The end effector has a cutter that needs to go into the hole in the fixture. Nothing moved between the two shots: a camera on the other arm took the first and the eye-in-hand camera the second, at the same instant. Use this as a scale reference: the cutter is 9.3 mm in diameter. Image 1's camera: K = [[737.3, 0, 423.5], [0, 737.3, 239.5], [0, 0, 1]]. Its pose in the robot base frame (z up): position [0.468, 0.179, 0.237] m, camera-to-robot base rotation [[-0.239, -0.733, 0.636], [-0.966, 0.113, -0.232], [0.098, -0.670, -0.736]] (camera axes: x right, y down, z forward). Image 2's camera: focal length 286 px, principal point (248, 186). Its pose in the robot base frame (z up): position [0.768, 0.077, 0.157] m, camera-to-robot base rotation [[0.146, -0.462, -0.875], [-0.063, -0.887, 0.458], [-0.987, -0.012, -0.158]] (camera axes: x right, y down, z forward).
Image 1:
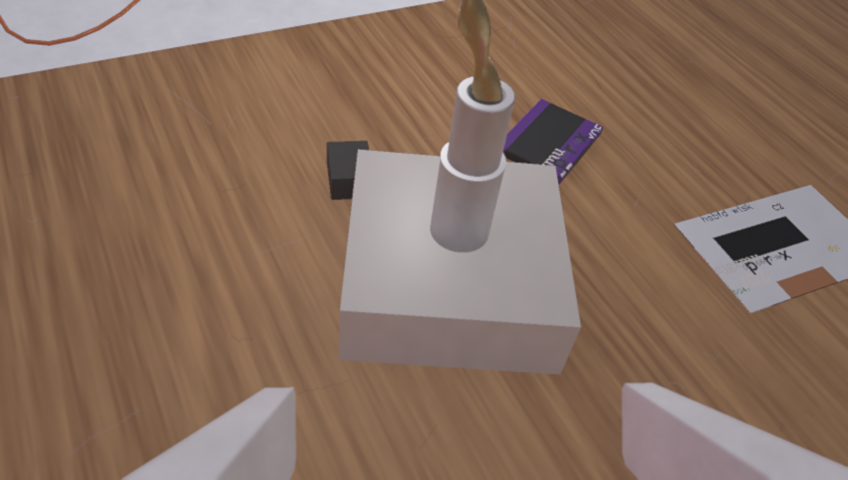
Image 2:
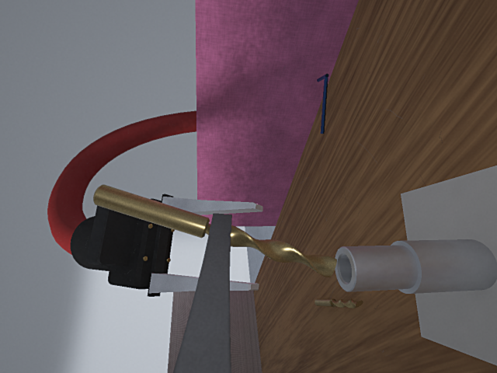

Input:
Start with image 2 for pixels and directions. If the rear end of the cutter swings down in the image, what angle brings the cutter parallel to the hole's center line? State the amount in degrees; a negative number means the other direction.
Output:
18
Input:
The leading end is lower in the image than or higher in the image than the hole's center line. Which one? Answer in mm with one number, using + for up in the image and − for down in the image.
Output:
0.4
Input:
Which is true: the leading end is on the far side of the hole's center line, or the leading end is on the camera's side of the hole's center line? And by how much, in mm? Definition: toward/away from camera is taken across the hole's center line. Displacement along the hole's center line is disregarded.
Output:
5.7 mm to the far side
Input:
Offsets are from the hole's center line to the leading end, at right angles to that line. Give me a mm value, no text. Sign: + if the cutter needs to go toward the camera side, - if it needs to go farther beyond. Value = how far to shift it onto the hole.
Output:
5.7
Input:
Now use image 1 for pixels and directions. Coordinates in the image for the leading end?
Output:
(488, 97)
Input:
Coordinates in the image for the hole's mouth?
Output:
(486, 92)
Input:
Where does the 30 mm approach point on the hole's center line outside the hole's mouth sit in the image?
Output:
(502, 8)
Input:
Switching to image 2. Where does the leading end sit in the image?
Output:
(332, 268)
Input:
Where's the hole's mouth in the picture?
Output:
(344, 268)
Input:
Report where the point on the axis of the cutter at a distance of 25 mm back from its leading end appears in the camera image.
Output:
(280, 251)
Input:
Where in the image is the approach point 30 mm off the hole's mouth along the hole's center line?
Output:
(277, 271)
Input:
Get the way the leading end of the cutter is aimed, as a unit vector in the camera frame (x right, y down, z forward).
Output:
[0.95, 0.31, 0.07]
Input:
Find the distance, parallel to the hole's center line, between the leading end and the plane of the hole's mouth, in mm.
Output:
2.5 mm
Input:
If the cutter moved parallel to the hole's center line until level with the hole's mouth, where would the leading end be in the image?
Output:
(338, 268)
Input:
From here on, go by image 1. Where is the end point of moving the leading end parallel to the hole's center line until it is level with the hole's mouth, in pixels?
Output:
(487, 103)
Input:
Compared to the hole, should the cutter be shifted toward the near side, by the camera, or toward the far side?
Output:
Toward the far side, 5.6 mm.
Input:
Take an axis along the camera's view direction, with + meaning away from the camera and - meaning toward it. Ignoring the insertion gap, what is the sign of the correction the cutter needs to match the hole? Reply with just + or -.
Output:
+
